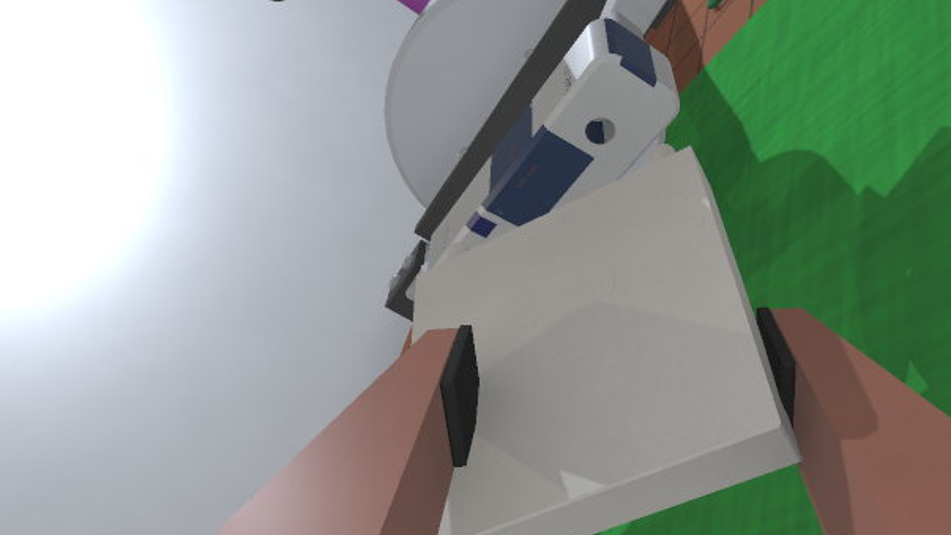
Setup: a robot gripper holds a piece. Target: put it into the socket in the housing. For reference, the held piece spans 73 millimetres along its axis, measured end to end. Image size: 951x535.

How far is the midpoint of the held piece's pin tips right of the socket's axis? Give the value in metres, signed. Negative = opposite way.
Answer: 0.0043
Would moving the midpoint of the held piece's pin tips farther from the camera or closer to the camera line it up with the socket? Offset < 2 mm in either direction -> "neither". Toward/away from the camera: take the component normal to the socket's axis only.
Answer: Farther
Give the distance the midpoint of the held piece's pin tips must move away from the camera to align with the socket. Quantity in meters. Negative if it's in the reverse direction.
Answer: 0.0077
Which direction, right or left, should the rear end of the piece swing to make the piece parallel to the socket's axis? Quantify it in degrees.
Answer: Left, 2.7°
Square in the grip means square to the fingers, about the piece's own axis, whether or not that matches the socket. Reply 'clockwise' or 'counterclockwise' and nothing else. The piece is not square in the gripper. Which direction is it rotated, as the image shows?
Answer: counterclockwise
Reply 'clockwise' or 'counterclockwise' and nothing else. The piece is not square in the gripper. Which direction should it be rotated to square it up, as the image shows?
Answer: clockwise
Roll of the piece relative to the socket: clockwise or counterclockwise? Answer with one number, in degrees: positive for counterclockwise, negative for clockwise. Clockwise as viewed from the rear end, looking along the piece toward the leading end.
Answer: -26.9
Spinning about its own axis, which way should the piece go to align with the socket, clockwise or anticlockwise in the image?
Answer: It should go anticlockwise.
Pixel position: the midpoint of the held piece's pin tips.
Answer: x=556, y=203
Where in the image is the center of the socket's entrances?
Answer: x=535, y=209
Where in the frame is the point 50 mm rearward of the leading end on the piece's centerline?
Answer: x=577, y=392
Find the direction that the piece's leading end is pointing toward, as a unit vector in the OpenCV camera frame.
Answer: [-0.10, -0.71, 0.69]
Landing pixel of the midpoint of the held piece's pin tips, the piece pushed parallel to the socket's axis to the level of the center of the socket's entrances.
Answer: x=555, y=179
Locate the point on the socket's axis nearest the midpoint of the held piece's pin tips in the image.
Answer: x=535, y=233
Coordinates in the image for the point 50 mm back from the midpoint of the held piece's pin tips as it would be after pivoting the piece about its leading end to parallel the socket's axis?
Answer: x=563, y=391
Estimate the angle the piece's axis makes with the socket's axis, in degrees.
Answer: 2.7°
